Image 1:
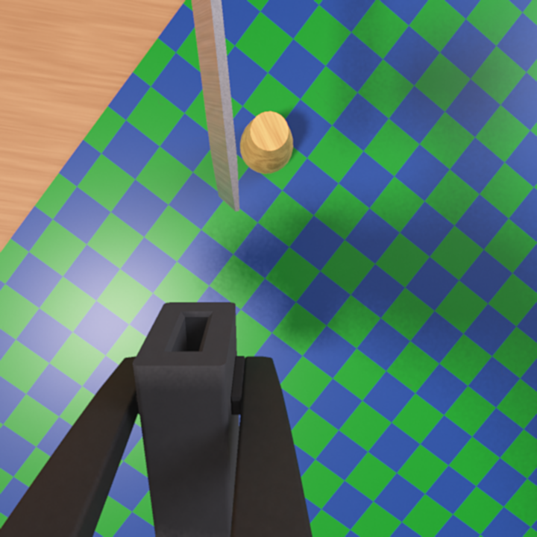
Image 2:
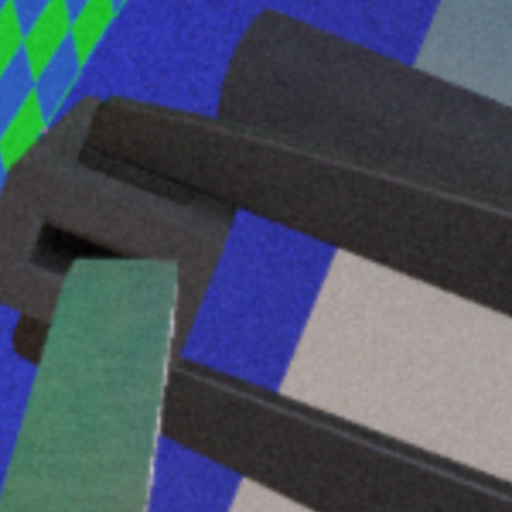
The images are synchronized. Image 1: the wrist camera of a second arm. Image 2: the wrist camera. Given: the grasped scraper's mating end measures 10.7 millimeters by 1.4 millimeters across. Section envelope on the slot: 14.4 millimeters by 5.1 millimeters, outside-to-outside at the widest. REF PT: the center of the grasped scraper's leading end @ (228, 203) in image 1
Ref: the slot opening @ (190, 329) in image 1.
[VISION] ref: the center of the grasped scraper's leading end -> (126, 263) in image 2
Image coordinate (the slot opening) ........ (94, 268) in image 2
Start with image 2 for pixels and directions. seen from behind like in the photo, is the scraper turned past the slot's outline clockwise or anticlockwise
anticlockwise
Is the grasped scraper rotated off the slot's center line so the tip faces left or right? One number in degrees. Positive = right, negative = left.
-3
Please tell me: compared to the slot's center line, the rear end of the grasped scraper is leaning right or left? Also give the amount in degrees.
3° right
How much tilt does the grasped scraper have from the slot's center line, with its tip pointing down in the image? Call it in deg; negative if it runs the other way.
-6
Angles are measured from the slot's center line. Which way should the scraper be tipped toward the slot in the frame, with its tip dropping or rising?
dropping
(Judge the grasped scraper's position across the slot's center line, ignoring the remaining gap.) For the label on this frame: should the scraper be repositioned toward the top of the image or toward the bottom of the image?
Bottom
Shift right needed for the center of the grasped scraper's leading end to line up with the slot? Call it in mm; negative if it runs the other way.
-7
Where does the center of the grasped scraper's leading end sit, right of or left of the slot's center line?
Right
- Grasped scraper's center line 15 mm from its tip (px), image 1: (217, 108)
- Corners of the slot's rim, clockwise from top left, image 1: (184, 313), (208, 313), (198, 348), (170, 348)
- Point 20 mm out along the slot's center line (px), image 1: (183, 232)
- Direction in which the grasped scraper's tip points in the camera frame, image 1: [0.07, 0.90, 0.43]
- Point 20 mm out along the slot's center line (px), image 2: (66, 310)
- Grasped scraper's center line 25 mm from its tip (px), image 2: (106, 352)
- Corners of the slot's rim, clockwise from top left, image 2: (42, 222), (161, 272), (145, 312), (26, 264)
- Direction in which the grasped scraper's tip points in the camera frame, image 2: [0.00, -0.43, 0.90]
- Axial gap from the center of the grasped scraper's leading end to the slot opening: 26 mm
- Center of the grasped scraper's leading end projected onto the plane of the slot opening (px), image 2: (156, 211)
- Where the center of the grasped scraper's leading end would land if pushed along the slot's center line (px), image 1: (232, 340)
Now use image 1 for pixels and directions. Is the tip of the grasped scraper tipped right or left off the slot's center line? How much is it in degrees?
5° right
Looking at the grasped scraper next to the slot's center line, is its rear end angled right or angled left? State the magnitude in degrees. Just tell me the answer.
5° left
